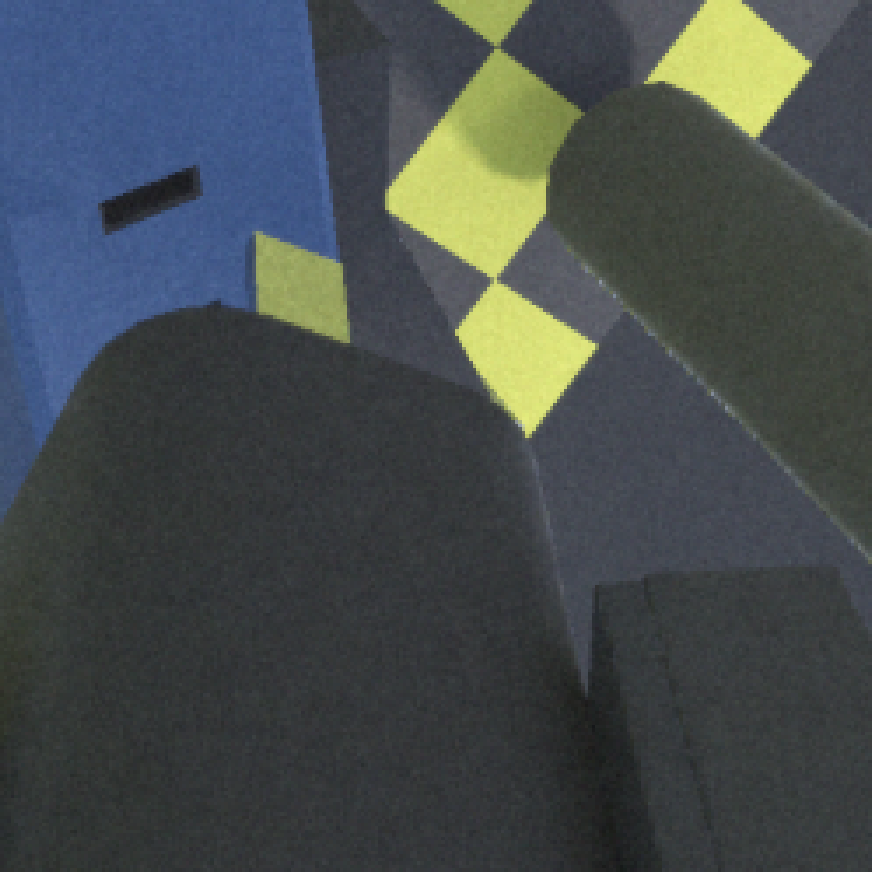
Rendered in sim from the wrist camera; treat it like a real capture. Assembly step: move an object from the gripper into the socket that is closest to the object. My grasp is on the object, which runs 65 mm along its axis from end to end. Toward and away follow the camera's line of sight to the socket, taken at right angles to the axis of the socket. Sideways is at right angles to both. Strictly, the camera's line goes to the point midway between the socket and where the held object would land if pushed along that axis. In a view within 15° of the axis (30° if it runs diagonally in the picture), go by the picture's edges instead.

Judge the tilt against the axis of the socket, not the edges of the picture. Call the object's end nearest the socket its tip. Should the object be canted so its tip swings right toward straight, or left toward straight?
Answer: Left
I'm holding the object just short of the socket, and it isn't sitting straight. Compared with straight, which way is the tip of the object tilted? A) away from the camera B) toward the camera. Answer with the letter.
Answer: A
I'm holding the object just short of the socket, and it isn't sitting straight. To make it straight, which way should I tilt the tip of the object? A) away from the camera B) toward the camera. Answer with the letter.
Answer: B
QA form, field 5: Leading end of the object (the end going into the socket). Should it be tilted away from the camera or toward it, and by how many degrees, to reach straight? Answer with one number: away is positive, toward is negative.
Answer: -14°
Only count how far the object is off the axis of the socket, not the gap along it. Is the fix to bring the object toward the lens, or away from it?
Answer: Away from the lens, 3 mm.
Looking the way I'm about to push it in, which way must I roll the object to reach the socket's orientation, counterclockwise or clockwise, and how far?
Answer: Counterclockwise, 33°.
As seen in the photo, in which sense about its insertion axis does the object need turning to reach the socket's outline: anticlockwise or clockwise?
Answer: anticlockwise
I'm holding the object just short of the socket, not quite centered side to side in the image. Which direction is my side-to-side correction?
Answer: Leftward.
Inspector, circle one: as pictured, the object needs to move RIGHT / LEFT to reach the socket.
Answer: Left
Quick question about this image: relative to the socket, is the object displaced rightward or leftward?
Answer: It's displaced rightward.
